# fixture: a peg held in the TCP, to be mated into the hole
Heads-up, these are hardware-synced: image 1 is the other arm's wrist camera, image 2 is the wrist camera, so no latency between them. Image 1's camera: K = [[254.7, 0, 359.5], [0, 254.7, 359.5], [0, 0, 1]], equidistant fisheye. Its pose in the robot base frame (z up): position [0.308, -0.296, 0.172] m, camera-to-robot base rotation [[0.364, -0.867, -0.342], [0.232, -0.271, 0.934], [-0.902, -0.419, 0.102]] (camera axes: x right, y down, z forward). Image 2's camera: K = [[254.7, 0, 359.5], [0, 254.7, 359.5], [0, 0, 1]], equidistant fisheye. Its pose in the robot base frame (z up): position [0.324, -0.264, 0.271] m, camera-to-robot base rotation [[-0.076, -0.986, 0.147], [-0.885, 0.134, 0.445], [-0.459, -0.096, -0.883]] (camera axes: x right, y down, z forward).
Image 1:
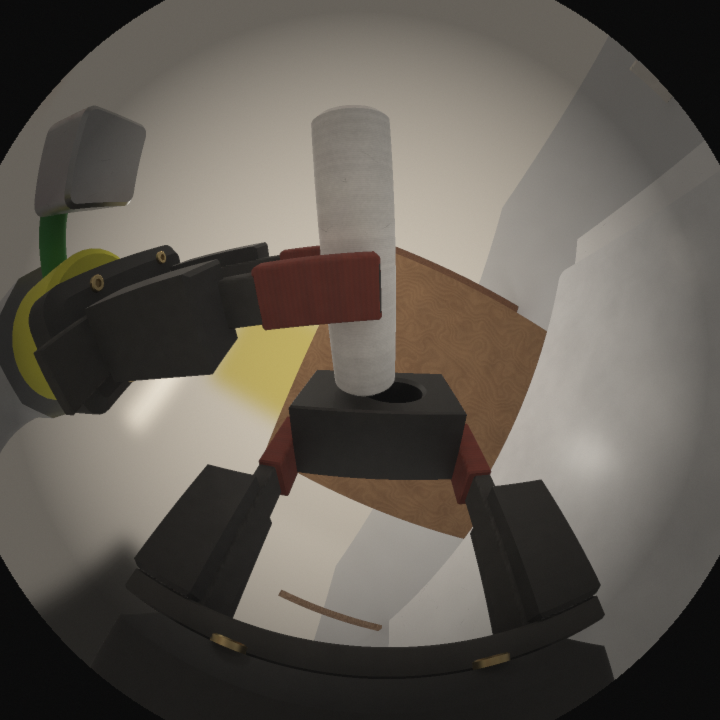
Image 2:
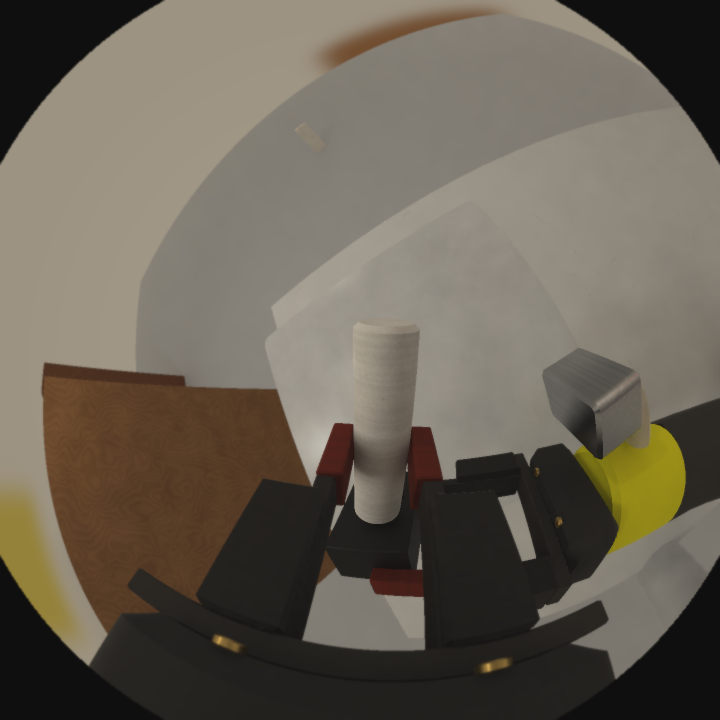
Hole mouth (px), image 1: (393, 388)
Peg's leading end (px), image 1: (365, 380)
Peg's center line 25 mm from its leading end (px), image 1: (361, 308)
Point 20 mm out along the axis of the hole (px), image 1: (396, 329)
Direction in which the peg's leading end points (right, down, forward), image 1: [0.05, 0.85, 0.52]
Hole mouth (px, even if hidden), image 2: (380, 498)
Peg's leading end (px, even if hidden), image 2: (377, 508)
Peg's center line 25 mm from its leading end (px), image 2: (380, 467)
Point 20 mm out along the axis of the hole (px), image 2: (371, 466)
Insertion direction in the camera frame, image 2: [0.24, 0.95, 0.18]
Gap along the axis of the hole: 3 mm
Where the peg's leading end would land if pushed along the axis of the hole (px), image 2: (378, 513)
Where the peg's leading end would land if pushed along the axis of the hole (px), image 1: (364, 389)
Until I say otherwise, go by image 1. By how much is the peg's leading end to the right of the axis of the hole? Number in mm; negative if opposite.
-10
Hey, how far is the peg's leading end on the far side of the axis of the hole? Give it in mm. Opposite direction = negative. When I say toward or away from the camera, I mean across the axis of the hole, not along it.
-1
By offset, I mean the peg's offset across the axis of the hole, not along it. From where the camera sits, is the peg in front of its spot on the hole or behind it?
in front
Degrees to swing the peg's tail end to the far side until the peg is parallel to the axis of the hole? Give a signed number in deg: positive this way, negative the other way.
15
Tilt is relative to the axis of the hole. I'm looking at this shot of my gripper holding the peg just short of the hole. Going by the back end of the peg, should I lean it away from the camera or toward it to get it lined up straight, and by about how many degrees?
Away from the camera, 15°
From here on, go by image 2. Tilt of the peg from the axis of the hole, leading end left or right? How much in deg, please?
Left, 13°
